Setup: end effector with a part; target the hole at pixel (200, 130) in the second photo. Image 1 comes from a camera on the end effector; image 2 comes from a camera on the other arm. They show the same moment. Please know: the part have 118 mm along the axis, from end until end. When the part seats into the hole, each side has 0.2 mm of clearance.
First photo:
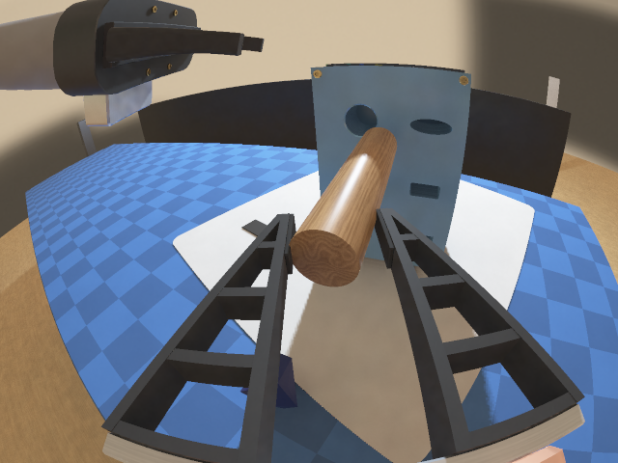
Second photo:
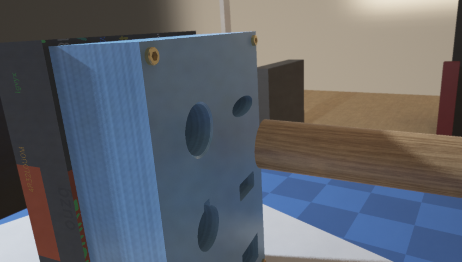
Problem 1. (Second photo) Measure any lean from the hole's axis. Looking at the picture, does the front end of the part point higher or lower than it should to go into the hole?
higher
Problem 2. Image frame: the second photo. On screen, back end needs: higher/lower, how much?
Higher, 2°
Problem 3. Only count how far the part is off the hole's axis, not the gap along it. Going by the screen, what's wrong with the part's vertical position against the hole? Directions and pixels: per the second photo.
It's low
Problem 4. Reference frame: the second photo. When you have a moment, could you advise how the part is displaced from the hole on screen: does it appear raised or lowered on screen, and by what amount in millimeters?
Lowered, 4.4 mm
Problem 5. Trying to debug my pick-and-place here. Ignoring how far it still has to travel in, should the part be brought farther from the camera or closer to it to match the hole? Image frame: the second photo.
Closer
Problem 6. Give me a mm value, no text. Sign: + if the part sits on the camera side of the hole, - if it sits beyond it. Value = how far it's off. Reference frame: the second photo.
-20.4
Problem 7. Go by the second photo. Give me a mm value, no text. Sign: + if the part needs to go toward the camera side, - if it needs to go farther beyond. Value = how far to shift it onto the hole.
20.4
